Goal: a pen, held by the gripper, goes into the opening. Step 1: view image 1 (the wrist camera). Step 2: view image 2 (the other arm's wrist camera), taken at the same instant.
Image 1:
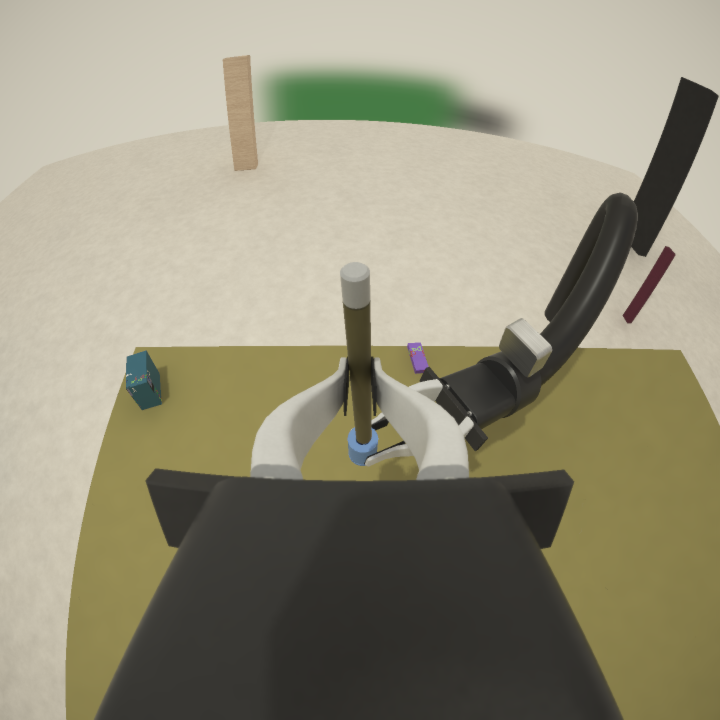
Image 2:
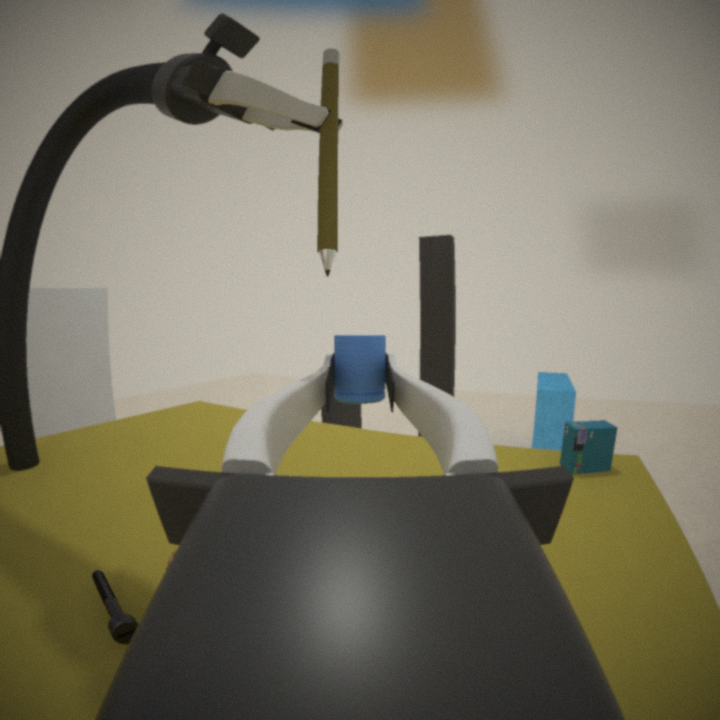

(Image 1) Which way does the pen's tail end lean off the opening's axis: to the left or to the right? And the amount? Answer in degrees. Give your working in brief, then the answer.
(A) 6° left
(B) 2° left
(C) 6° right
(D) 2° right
Leading end at (364, 444)
50 mm back along its center line: (362, 409)
If it were straight, that would be at (365, 406)
The difference has a component of 2.8 px to the left
At about 1.81 px/mm, that's 2.8 / 1.81 = 1.5 mm
Its tail end leans asin(1.5 / 50) = 2° that way, so its leading end points to the right
Answer: B
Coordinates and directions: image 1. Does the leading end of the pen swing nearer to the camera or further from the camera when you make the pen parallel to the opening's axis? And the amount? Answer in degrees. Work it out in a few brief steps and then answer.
Leading end at (364, 444)
50 mm back along its center line: (362, 409)
If it were straight, that would be at (365, 406)
The difference has a component of 2.8 px nearer to the camera
At about 1.57 px/mm, that's 2.8 / 1.57 = 1.8 mm
Its tail end leans asin(1.8 / 50) = 2° that way, so its leading end points further from the camera
Answer: nearer, 2°
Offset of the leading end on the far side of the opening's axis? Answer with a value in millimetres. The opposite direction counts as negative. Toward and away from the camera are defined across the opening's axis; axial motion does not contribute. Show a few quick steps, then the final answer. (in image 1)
Image 1: leading end at (364, 444), opening at (362, 438)
Image 2: leading end at (327, 276), opening at (360, 335)
Let g be the gap along the axis, d the offset away from image 1's camera, and s the offset to the right in image 1
s ≈ 1.0 mm
In image 1 it looks -3.8 mm out along the axis: 0.43 g + 0.9 d = -3.8
In image 2 it looks 28.2 mm out along the axis: 1.0 g + 0.01 s = 28.2
Solving: g = 28.2 mm, d = -17.7 mm
Answer: -17.7
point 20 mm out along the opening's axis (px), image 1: (363, 426)
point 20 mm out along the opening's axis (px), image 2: (360, 291)
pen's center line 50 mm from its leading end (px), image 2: (328, 183)
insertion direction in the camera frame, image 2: [0.00, 1.00, 0.06]
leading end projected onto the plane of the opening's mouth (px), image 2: (327, 335)
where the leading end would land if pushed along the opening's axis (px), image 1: (363, 459)
